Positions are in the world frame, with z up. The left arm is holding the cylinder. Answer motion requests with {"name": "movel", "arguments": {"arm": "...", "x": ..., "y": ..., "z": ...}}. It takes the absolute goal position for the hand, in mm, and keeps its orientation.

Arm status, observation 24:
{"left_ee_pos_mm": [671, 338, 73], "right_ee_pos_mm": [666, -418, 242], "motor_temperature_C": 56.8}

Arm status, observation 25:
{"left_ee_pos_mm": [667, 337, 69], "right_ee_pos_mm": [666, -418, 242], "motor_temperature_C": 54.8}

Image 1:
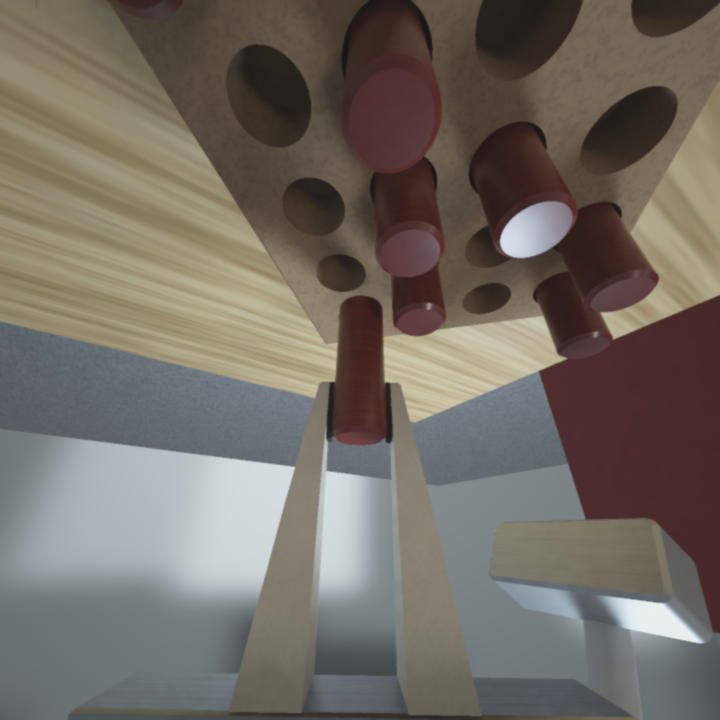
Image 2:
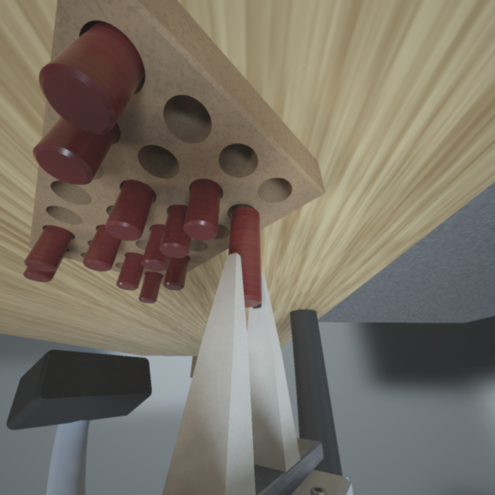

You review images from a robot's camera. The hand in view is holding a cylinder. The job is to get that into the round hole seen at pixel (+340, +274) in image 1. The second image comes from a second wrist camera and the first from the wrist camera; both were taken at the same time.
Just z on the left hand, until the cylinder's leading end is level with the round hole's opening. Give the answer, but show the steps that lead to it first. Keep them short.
Now at [667, 337, 69]
Move by [0, 0, -9]
x: 667 + 0 = 667
y: 337 + 0 = 337
z: 69 - 9 = 60
=> {"name": "movel", "arguments": {"arm": "left", "x": 667, "y": 337, "z": 60}}
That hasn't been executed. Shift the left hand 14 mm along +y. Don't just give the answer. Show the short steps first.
Now at [667, 337, 69]
Move by [0, 14, 0]
x: 667 + 0 = 667
y: 337 + 14 = 351
z: 69 + 0 = 69
=> {"name": "movel", "arguments": {"arm": "left", "x": 667, "y": 351, "z": 69}}
